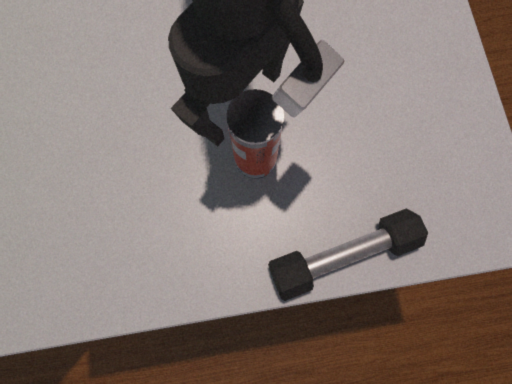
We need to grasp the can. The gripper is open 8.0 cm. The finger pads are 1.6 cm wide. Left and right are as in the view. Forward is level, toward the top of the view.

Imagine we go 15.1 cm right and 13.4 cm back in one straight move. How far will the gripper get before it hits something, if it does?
All the way
